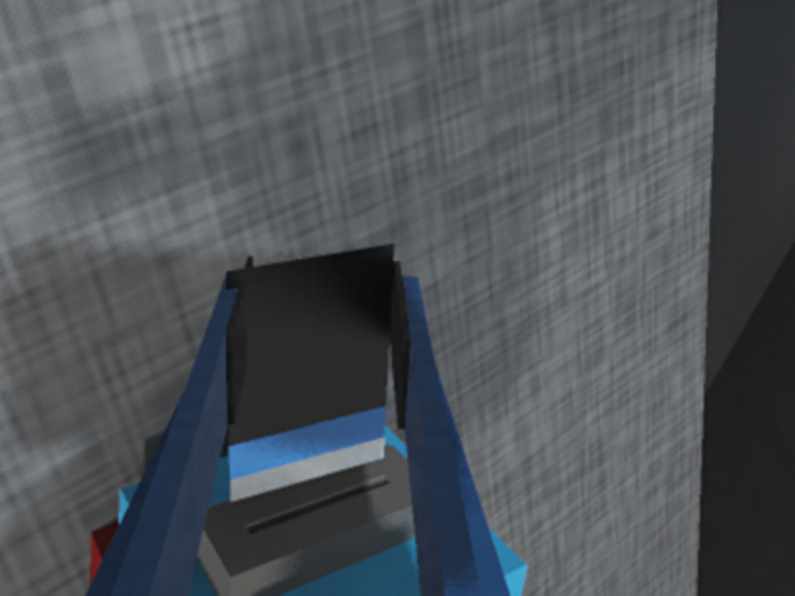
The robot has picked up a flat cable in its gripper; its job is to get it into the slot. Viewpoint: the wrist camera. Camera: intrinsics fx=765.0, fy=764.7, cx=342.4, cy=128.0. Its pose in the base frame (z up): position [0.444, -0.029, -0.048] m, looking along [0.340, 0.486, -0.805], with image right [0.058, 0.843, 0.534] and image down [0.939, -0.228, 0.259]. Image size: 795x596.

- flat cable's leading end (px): (309, 477)
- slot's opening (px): (322, 502)
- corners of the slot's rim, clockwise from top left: (247, 526), (385, 476), (389, 481), (251, 532)
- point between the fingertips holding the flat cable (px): (322, 298)
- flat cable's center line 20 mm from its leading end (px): (311, 368)
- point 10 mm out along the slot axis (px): (328, 450)
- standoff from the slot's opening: 7.9 mm
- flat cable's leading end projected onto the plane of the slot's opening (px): (305, 520)
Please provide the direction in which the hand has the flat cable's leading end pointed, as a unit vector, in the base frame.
[1.00, -0.10, -0.01]
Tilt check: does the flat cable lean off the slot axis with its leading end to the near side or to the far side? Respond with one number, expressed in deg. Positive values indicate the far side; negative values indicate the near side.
+3
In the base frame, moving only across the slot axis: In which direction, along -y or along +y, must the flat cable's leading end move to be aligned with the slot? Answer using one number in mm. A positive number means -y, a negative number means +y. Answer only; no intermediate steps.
-4.4
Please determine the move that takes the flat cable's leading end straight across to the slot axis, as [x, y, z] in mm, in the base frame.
[0.8, 4.4, -2.2]
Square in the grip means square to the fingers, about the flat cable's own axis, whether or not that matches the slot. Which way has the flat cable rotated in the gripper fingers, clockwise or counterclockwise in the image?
Counterclockwise
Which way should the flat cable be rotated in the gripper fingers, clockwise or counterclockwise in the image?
Clockwise
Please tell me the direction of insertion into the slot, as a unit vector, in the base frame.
[0.98, -0.19, 0.00]
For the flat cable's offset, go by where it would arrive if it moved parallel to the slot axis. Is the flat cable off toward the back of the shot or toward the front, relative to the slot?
Toward the front
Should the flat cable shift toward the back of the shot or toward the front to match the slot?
Toward the back
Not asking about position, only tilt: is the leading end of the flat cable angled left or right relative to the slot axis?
right
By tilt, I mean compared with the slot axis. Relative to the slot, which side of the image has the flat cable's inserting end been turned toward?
Right
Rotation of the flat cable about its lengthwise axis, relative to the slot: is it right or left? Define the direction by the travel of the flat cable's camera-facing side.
left
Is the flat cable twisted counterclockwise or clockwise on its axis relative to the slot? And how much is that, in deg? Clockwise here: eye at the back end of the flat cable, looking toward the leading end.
9° clockwise
